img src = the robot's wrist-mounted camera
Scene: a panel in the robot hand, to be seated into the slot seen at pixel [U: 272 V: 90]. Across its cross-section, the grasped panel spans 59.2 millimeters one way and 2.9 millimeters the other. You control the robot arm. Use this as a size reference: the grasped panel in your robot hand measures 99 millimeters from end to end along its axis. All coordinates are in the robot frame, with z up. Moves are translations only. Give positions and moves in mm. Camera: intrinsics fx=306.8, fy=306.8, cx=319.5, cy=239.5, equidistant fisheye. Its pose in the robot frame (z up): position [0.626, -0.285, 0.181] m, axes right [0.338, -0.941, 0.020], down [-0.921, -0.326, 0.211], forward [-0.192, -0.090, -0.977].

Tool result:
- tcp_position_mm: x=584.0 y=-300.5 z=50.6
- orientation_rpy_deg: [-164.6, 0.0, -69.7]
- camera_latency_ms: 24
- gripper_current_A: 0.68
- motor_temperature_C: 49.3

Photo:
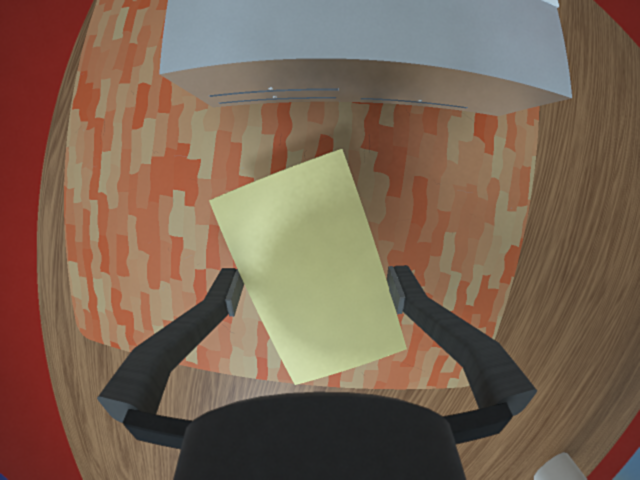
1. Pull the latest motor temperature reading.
49.3 C
